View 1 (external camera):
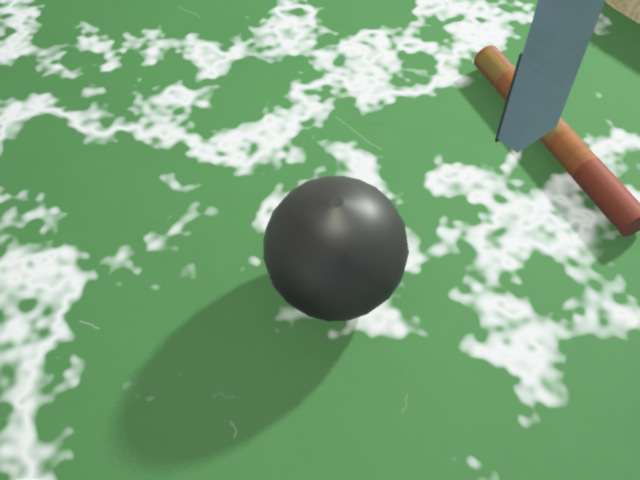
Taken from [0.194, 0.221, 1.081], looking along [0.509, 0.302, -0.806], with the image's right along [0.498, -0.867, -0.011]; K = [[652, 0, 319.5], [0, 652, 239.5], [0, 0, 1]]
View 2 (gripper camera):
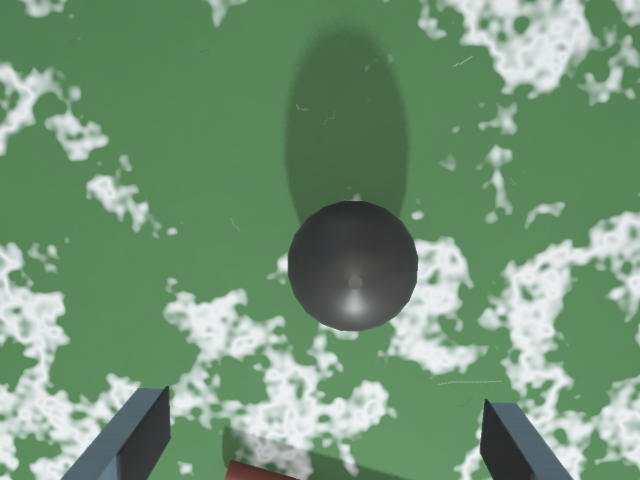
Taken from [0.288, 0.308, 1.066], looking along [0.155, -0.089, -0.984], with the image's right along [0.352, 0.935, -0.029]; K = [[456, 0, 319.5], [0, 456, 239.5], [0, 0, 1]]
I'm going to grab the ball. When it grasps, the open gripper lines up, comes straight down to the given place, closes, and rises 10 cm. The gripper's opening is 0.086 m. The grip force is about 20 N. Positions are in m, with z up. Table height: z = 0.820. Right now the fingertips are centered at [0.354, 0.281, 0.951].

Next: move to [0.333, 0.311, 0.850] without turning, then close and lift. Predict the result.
It's held firmly, and lifts cleanly.

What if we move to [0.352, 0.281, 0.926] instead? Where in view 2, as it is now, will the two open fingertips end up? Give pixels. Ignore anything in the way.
[195, 367] and [455, 377]
